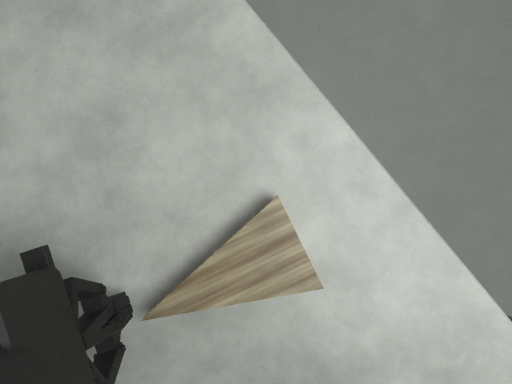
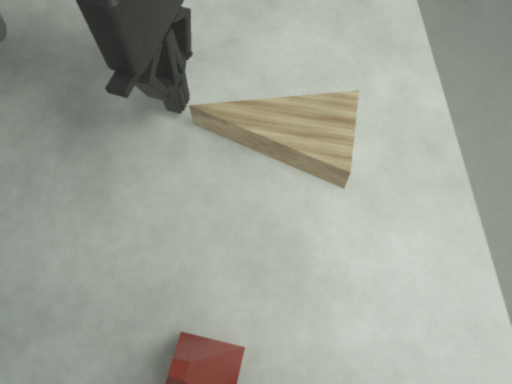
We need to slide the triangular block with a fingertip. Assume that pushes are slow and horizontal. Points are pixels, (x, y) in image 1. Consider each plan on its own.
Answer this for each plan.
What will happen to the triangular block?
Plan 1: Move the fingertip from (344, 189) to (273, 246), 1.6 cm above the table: It slides along with almost no turn.
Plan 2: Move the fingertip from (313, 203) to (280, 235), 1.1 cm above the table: It slides along with almost no turn.
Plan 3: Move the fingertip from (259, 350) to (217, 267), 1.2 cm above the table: It slides, and turns clockwise by about 35° (seen from above).
